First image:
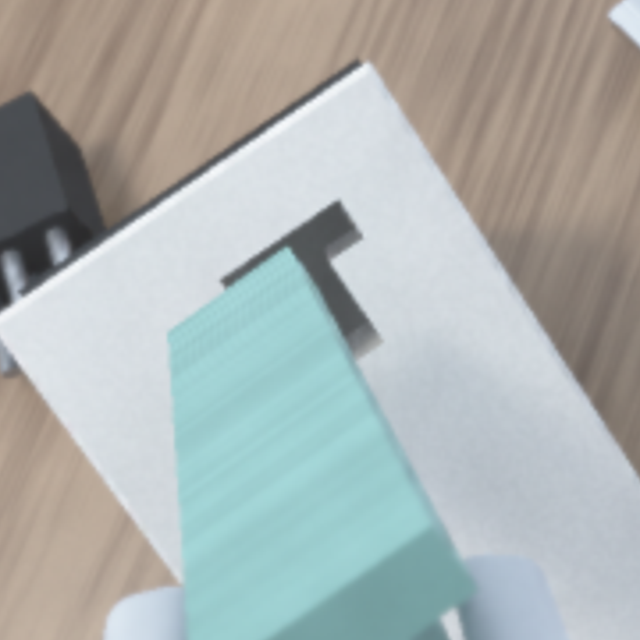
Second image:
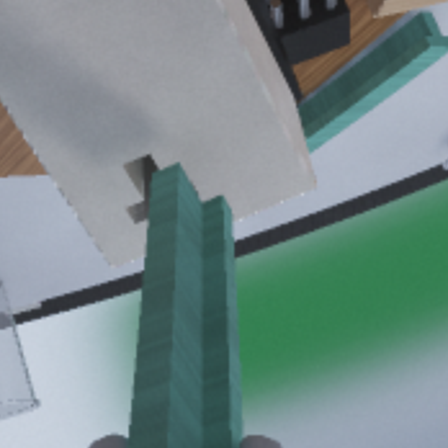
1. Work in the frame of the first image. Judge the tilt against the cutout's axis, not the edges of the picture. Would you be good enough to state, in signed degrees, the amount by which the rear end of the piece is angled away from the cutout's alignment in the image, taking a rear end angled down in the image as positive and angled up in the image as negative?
+6°
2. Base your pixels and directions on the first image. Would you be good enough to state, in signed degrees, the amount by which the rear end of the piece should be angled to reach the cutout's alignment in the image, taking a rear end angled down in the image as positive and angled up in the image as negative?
-6°
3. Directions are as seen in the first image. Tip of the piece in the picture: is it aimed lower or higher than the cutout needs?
higher
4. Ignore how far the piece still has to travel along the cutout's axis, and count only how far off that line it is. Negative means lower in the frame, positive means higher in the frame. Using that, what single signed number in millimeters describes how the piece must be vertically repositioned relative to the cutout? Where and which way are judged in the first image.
+4.2 mm
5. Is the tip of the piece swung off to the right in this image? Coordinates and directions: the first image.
No.
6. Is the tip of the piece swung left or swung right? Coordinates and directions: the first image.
It's swung left.
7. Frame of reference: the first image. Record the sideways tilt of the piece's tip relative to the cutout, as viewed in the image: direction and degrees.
Left, 4°
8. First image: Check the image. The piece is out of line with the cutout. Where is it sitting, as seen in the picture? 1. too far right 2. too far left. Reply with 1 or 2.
2
